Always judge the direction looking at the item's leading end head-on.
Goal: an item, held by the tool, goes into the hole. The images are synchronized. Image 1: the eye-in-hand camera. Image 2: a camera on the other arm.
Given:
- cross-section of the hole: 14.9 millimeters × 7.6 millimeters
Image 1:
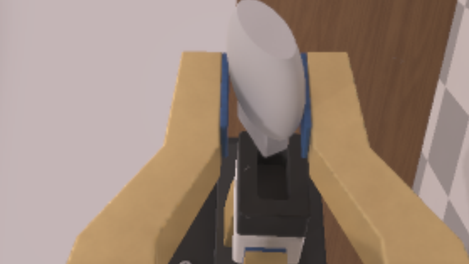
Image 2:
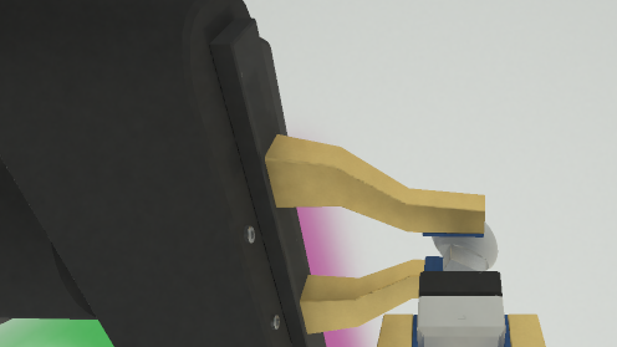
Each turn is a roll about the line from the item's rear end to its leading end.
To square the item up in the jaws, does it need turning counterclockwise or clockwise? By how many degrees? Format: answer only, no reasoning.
counterclockwise, 27°
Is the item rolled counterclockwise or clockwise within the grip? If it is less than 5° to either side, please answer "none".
clockwise
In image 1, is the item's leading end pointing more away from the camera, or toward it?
away
